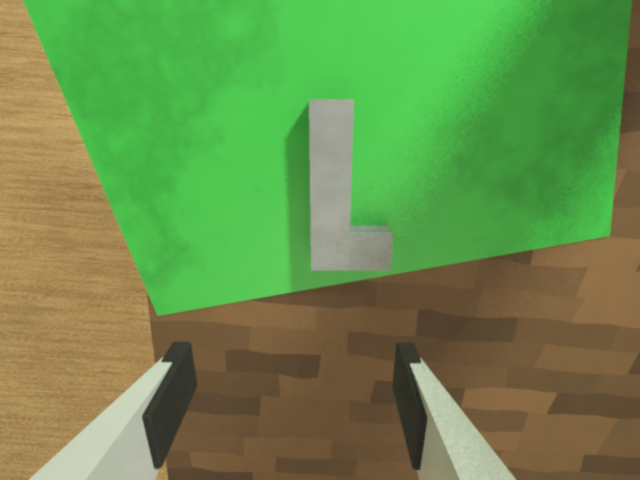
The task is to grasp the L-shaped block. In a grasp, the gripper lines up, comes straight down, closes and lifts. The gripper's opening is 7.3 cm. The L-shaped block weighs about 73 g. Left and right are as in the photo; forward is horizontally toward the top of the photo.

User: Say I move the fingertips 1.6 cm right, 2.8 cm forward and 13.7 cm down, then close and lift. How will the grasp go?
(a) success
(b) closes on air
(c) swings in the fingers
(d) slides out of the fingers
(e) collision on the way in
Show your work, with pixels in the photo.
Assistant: Open fingertips: (277, 197) and (382, 197)
Their height above the table: 1.0 cm
Way in: clear.
The fingers overlap it by 1.1 cm from their tips.
Width at the pads: 2.6 cm
Once gripped, the pads press on it head-on.
Weight: about 73 g
Center of mass: (338, 201), 0.6 cm horizontally from the middle of where it's gripped
The pads can hold that.
Answer: a

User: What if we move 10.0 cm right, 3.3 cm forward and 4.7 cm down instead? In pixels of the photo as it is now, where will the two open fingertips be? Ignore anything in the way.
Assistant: (440, 236) and (601, 236)

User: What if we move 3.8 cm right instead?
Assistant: (298, 364) and (497, 364)

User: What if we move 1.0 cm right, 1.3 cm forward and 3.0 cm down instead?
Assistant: (237, 292) and (407, 292)

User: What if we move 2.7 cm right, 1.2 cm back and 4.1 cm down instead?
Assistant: (281, 326) and (432, 327)
